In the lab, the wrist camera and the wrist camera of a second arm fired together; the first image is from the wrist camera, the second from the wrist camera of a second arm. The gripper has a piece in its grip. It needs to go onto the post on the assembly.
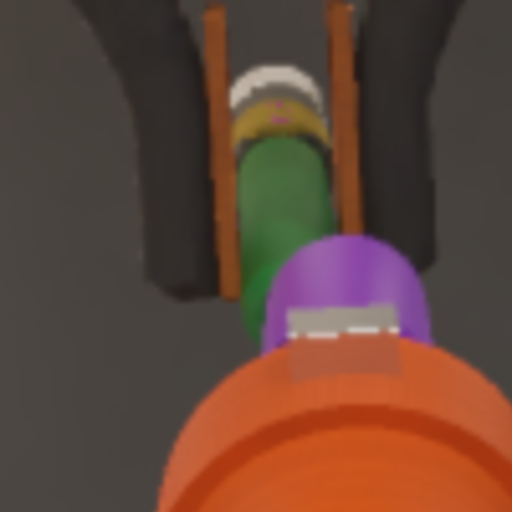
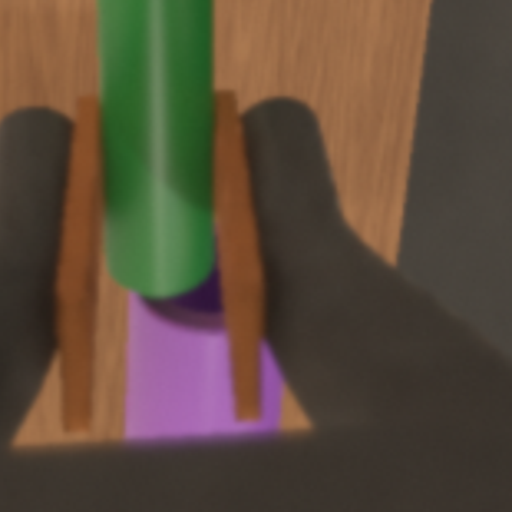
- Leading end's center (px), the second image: (210, 273)
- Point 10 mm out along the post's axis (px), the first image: (300, 351)
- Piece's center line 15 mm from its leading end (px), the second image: (203, 402)
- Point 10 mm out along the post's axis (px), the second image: (161, 356)

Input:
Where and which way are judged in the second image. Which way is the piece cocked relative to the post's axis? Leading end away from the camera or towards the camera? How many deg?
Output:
Away, 1°

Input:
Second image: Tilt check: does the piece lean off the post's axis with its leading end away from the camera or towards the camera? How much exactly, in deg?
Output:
Away, 1°

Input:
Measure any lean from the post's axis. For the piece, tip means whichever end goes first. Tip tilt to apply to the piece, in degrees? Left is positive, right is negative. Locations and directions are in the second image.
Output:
+3°

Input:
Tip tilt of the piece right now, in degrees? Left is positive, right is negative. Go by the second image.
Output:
-3°
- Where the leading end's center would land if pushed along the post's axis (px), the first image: (346, 309)
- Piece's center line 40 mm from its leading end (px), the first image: (353, 484)
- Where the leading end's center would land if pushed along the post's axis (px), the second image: (210, 268)
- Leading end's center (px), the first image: (346, 310)

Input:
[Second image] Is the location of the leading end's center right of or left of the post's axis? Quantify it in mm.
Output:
Right, 4.7 mm
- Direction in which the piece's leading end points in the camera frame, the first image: [-0.09, -0.20, 0.98]
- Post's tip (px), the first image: (296, 314)
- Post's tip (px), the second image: (160, 270)

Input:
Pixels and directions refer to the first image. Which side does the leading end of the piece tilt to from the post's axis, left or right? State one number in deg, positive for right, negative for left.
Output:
3

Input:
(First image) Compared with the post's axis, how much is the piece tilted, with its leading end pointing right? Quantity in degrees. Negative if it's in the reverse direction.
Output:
3
